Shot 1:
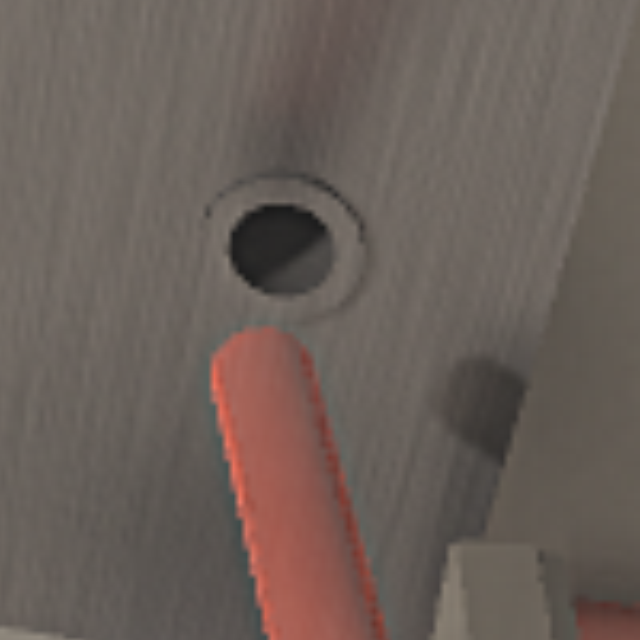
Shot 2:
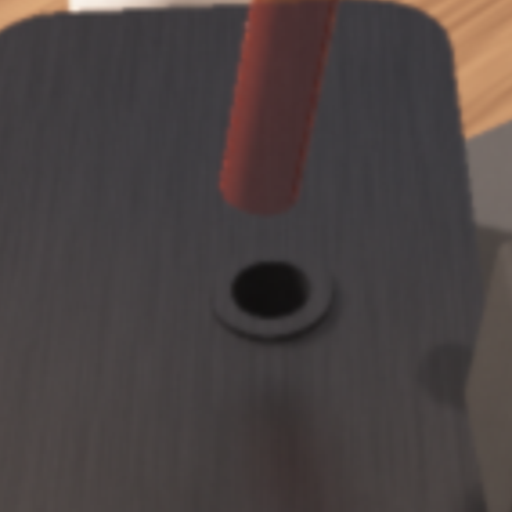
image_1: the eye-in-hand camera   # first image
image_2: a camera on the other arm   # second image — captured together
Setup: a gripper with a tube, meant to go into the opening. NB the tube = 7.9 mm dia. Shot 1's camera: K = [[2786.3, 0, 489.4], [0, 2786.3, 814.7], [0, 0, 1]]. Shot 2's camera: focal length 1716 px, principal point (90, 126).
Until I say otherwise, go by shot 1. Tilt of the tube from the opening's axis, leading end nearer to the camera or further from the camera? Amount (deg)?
2° further
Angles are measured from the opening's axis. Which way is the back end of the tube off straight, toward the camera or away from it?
Toward the camera, by 2°.
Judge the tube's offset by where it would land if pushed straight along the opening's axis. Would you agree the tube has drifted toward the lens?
No
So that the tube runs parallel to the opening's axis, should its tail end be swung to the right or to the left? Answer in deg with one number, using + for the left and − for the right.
11
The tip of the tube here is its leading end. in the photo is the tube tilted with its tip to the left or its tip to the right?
left
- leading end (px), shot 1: (262, 372)
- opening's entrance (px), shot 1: (282, 250)
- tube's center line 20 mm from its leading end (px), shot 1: (300, 528)
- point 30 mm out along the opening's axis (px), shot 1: (259, 474)
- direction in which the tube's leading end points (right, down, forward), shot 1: [-0.20, -0.66, 0.72]
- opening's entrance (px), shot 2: (270, 289)
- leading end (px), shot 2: (259, 189)
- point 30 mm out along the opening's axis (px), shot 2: (256, 67)
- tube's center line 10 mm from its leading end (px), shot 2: (274, 110)
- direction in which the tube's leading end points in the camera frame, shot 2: [-0.08, 0.78, 0.62]
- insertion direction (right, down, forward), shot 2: [0.11, 0.76, 0.64]
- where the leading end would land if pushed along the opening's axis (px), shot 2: (266, 297)
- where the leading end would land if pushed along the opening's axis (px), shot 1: (273, 262)
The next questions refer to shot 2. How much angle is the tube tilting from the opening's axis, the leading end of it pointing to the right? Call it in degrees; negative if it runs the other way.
-11
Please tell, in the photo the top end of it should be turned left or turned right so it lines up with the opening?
left
